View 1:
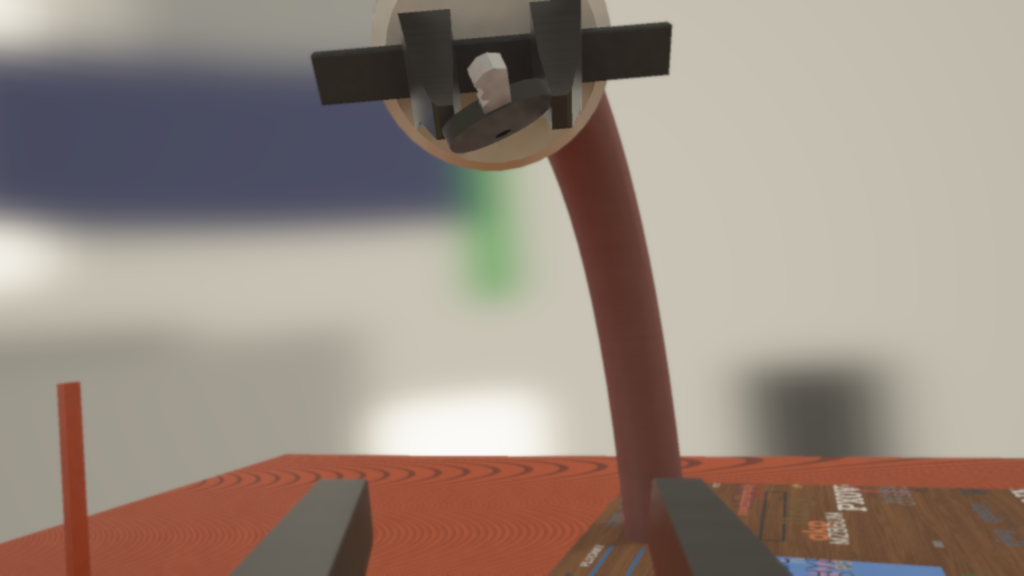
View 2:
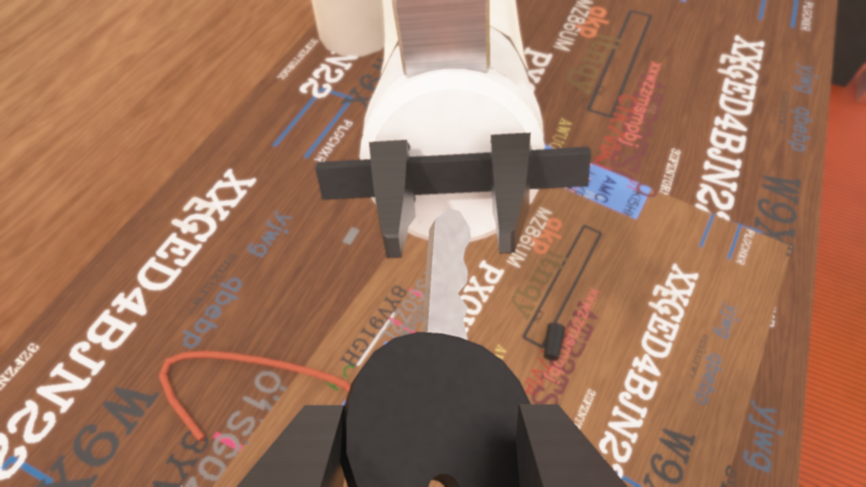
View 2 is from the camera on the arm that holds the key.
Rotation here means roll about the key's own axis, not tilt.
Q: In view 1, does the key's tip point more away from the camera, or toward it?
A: Toward
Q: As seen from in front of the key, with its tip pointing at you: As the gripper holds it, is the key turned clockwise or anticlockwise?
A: Anticlockwise
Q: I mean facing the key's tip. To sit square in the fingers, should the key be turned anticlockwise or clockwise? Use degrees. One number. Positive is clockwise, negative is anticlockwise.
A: +20
